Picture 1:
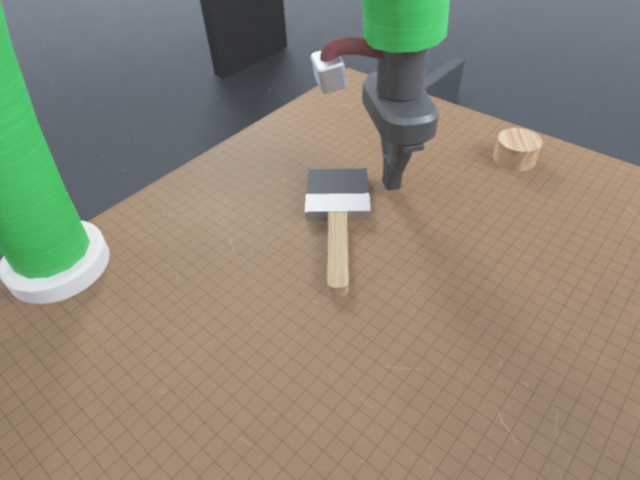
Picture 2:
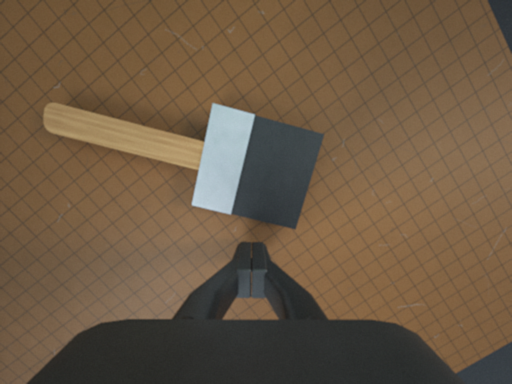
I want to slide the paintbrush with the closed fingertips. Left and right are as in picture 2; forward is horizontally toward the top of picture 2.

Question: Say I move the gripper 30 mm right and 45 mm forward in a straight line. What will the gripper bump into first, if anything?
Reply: The paintbrush
